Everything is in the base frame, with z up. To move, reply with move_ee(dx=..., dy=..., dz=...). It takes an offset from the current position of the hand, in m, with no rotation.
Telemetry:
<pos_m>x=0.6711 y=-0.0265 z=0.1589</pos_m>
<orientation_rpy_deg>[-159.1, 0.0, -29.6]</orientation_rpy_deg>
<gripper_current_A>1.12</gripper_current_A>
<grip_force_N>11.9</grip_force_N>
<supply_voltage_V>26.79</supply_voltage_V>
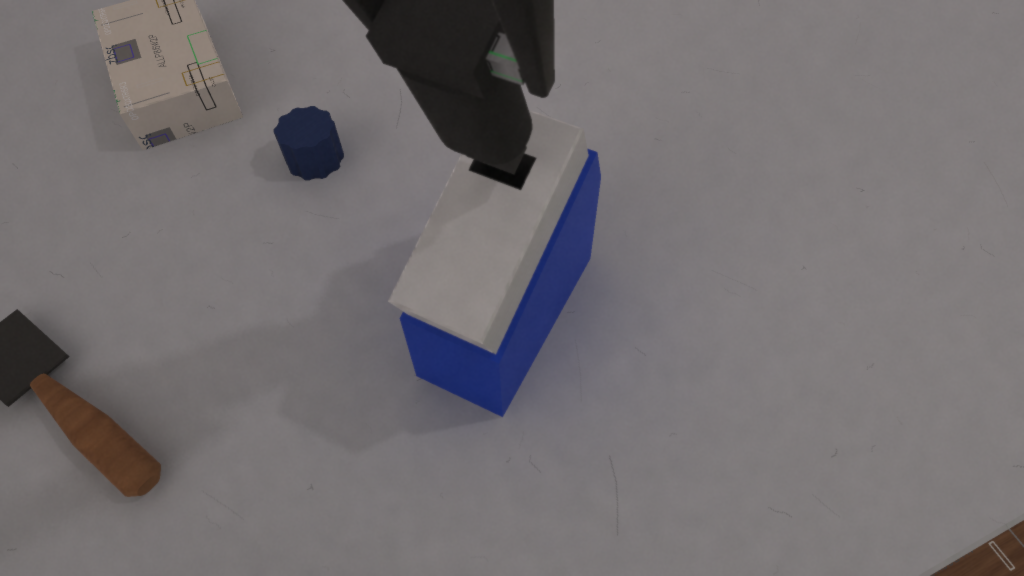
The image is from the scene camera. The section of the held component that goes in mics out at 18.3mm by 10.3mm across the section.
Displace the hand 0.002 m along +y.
move_ee(dx=0.0000, dy=0.0020, dz=0.0000)
